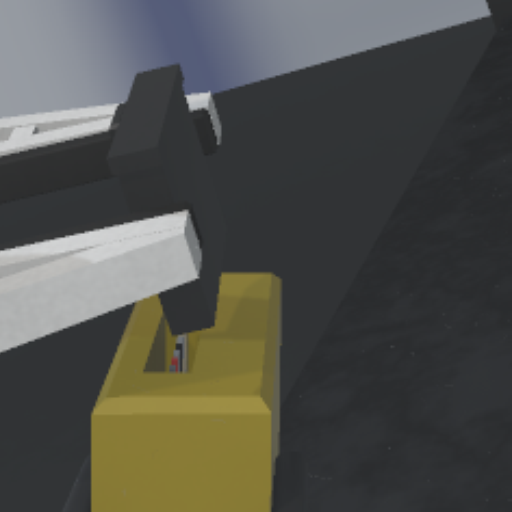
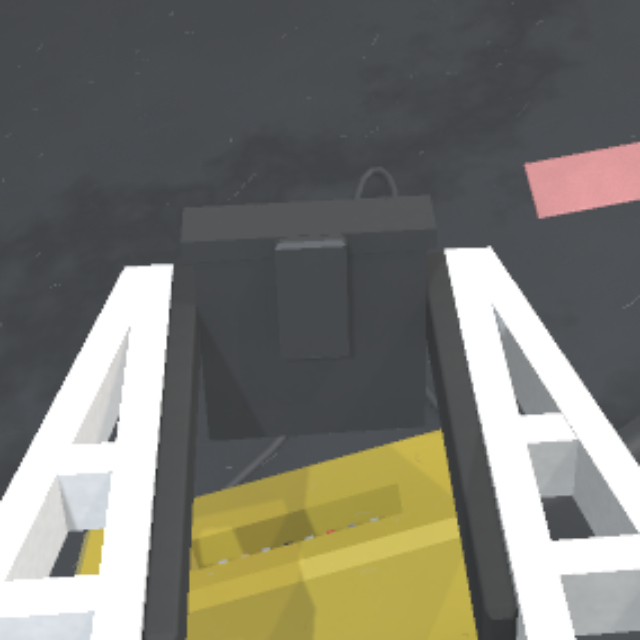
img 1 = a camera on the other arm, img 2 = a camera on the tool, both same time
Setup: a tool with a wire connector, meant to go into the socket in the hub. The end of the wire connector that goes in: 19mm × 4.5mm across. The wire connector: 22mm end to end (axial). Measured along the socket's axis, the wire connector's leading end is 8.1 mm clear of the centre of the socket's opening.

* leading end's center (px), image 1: (201, 280)
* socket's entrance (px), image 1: (177, 335)
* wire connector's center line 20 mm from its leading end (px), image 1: (150, 121)
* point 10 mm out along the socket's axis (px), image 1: (178, 249)
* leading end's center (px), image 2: (317, 419)
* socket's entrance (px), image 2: (293, 527)
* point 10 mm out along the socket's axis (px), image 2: (262, 429)
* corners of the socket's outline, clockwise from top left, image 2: (189, 541), (397, 482), (402, 512), (185, 573)
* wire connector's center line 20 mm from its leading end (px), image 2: (309, 235)
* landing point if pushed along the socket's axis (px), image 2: (340, 495)
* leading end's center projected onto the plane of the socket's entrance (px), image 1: (201, 351)
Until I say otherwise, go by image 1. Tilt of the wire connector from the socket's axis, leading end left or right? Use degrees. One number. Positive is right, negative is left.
16.1
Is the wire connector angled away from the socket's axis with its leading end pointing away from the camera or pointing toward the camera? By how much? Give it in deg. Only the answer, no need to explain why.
away, 11.7°
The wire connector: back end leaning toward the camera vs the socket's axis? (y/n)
yes
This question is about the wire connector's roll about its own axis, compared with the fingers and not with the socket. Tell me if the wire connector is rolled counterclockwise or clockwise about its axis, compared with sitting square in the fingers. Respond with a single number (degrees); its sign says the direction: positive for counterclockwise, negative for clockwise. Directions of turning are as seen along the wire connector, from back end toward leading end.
0.0
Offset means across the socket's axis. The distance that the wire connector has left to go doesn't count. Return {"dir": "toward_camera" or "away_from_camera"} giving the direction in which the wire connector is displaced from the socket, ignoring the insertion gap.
{"dir": "toward_camera"}
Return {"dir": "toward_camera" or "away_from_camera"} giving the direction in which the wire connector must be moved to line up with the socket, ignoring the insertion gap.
{"dir": "away_from_camera"}
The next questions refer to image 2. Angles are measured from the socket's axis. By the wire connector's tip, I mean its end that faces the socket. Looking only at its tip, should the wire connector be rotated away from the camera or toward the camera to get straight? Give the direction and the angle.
Toward the camera, 16.8°
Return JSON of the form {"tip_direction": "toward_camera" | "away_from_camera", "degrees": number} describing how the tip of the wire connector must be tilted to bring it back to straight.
{"tip_direction": "toward_camera", "degrees": 16.8}
